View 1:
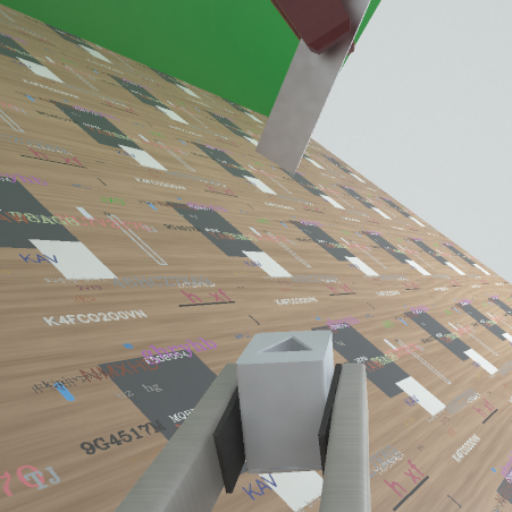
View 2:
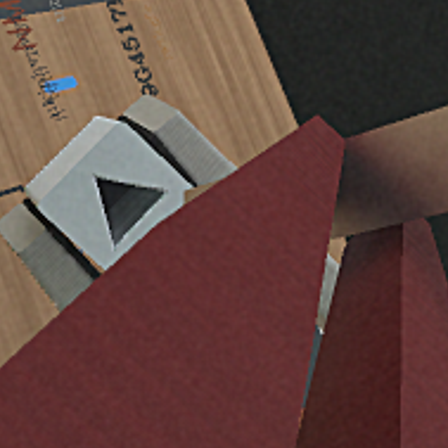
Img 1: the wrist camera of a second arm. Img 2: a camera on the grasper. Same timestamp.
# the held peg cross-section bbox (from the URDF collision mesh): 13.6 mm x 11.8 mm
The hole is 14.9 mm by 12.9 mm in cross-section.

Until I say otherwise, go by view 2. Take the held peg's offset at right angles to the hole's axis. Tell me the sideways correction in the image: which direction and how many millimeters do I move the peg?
Left, 3 mm
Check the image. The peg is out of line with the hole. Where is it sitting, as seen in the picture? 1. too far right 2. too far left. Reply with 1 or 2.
1
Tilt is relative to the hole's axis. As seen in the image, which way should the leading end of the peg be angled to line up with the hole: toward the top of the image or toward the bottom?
top
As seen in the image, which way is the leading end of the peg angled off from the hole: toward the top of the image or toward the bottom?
bottom
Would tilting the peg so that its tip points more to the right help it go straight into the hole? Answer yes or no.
yes
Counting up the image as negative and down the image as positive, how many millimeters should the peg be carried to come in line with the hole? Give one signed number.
+1 mm
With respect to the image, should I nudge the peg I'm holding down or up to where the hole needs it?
down
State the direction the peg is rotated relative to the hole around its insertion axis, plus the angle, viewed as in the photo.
clockwise, 25°
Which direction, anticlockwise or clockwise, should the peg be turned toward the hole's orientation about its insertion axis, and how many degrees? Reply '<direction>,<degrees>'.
anticlockwise,25
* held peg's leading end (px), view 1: [282, 163]
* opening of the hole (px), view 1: [287, 345]
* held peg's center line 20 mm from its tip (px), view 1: [311, 95]
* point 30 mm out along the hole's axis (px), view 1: [279, 246]
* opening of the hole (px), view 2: [125, 205]
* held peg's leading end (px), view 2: [201, 235]
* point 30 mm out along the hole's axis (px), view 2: [153, 223]
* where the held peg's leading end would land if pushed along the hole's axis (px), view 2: [142, 200]
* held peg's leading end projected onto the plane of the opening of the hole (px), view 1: [296, 347]
